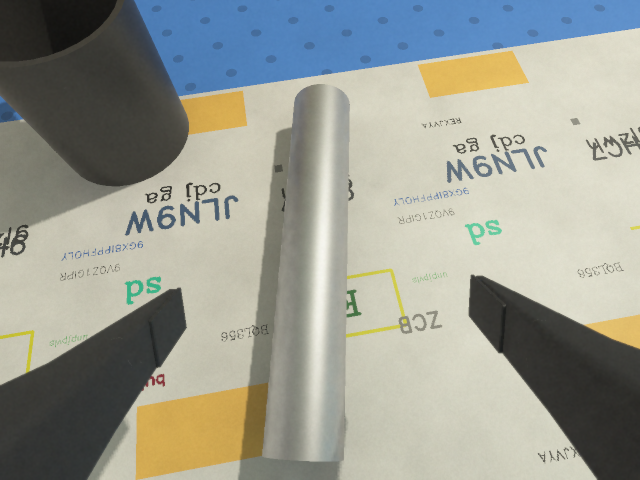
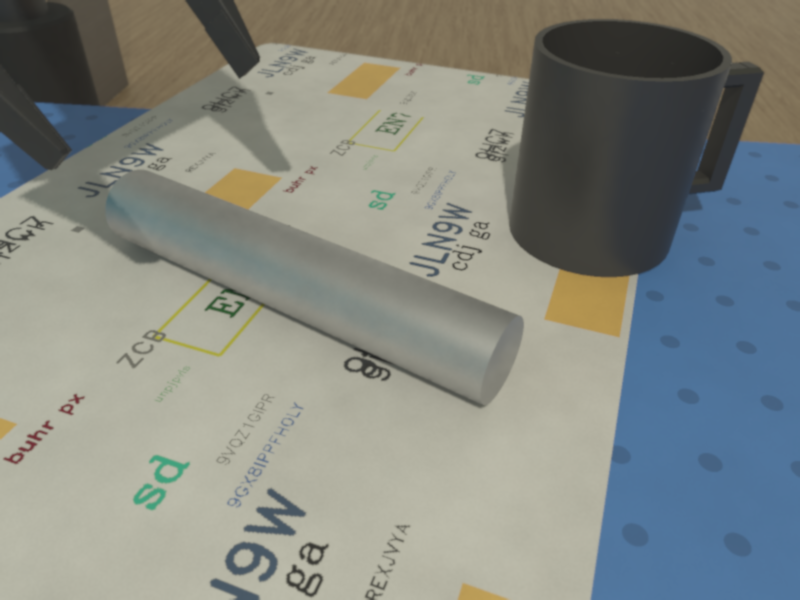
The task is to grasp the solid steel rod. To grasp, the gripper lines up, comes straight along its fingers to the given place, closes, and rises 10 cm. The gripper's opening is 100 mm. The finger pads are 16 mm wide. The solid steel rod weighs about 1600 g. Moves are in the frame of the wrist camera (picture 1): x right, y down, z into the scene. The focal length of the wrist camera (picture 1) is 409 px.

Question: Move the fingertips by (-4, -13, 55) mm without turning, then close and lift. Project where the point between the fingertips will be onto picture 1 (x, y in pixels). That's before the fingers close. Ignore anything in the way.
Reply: (317, 256)

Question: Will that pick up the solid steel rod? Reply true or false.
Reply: false
